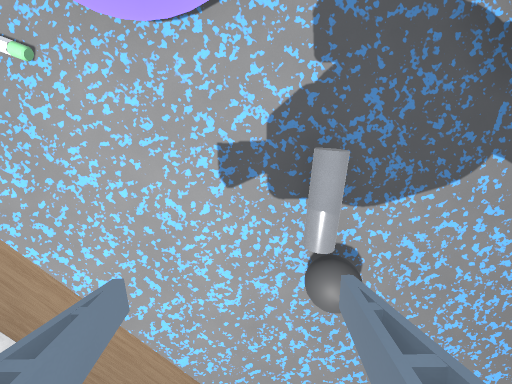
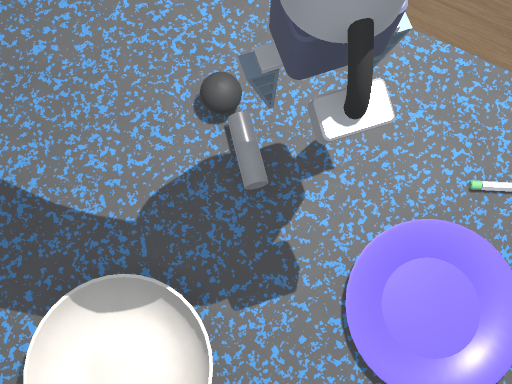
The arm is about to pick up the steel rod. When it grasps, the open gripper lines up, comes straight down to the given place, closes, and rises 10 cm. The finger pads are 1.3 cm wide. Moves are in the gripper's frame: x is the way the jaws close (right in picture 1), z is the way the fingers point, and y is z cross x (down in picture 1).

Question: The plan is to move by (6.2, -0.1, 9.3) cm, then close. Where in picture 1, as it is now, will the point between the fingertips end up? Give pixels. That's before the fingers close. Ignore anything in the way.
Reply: (332, 204)

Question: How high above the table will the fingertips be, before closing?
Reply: 2.3 cm

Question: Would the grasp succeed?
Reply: No.

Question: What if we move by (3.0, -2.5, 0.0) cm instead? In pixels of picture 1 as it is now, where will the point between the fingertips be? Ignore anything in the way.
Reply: (322, 225)

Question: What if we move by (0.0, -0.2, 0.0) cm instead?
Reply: (232, 287)

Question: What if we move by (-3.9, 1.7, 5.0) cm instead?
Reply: (173, 262)

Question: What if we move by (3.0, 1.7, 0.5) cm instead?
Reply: (312, 321)

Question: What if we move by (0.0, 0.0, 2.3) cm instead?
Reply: (237, 259)

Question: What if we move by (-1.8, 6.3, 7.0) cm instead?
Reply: (221, 306)

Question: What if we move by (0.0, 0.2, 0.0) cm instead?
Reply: (233, 298)

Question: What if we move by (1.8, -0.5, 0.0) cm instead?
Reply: (284, 279)
